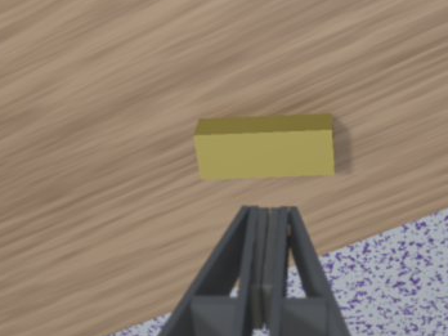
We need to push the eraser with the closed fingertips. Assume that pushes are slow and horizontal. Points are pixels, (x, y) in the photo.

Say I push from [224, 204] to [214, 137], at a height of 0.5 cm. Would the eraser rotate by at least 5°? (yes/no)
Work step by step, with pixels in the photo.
In the photo, it goes mostly up.
The center of mass is at [266, 146].
The push's line passes left of the center of mass.
Pushing up, left of the center of mass, turns it clockwise.
Answer: yes
